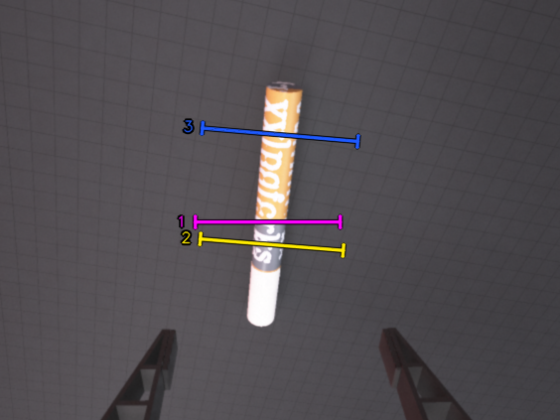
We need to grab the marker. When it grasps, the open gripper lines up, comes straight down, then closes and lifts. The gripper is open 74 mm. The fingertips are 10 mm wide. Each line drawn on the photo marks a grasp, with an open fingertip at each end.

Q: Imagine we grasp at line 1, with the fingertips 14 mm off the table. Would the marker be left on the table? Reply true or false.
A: true
